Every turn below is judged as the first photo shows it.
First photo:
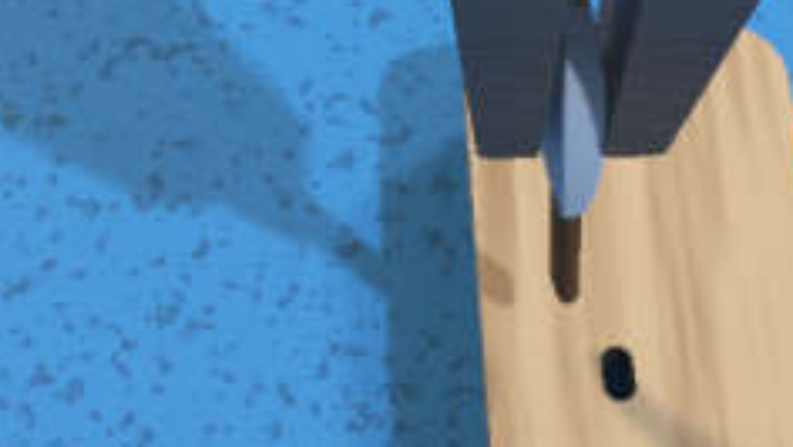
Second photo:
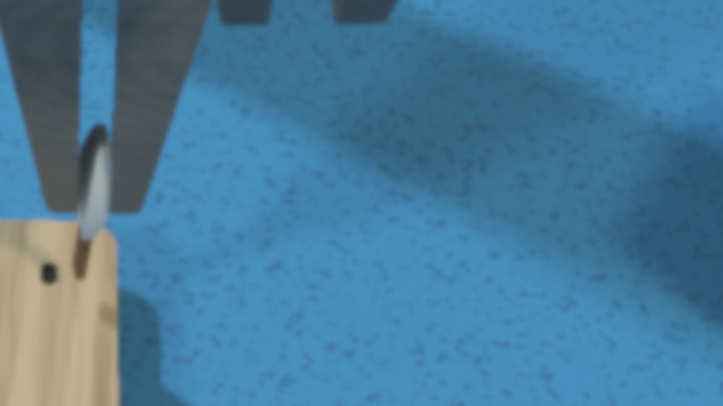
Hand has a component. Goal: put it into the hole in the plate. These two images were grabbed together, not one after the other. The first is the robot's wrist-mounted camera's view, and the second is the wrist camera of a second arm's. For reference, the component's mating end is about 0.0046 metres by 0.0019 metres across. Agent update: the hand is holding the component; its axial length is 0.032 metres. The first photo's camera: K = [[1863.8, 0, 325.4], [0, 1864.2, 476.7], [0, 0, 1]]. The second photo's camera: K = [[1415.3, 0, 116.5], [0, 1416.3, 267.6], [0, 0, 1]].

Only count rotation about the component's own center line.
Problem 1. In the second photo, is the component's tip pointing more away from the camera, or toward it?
Away

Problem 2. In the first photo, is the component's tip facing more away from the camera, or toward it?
Away

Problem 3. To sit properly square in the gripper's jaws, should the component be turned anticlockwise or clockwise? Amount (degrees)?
10° clockwise
